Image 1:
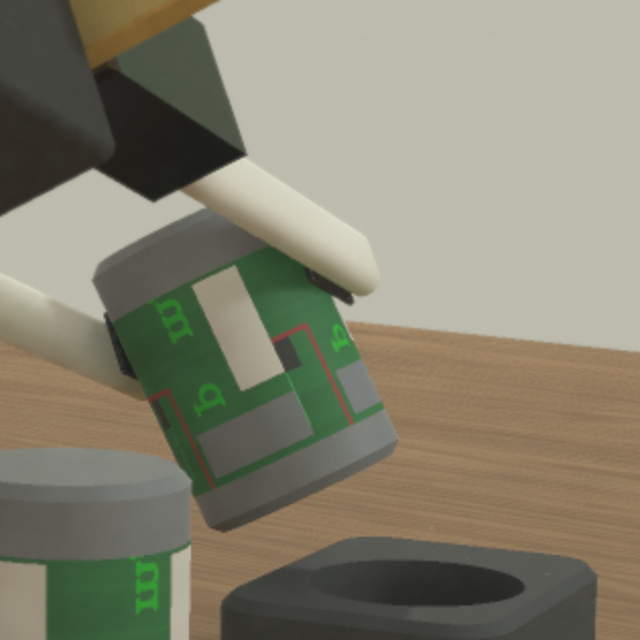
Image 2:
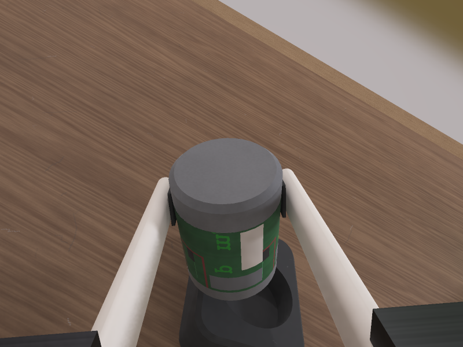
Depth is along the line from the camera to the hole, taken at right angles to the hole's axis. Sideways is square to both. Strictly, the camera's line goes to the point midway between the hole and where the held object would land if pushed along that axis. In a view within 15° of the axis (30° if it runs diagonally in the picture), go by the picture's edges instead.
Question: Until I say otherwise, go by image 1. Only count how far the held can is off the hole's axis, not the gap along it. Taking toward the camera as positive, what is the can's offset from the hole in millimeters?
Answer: -4.3 mm

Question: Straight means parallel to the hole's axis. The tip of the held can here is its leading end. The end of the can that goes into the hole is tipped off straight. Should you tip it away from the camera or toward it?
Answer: away

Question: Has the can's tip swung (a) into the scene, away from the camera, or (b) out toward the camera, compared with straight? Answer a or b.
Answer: b

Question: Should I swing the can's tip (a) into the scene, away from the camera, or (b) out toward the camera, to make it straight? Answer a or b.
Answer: a

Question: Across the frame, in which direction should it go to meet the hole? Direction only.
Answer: right

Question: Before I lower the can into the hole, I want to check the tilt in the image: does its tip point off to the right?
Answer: Yes

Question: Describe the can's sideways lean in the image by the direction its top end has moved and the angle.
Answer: Left, 26.8°
